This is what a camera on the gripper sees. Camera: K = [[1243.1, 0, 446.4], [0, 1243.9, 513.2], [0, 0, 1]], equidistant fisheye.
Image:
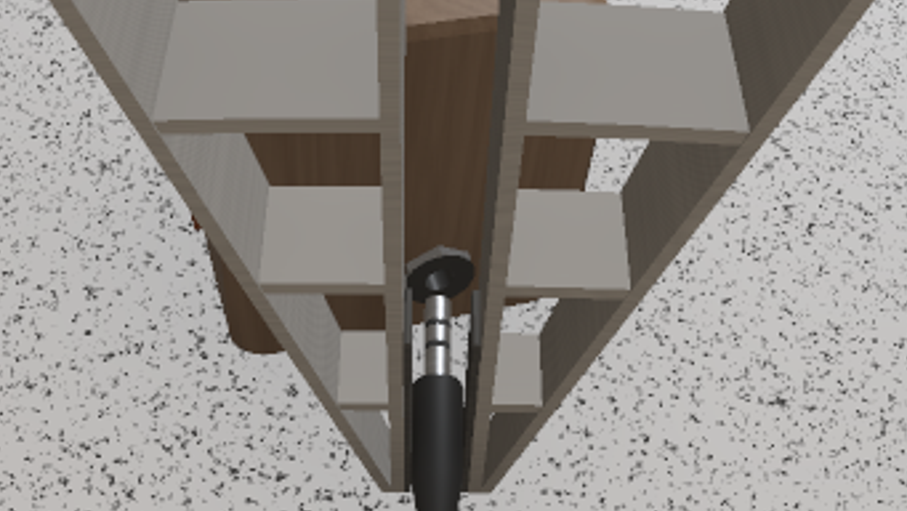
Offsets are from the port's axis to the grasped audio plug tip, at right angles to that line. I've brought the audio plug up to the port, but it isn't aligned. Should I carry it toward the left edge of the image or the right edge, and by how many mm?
The right edge, 1 mm
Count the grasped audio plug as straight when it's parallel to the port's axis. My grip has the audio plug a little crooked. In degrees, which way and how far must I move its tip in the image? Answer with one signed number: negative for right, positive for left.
17°
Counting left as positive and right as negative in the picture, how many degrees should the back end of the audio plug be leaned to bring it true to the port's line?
-17°
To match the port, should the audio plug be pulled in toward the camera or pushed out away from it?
Pulled in
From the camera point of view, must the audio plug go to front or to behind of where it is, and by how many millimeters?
To front, 1 mm
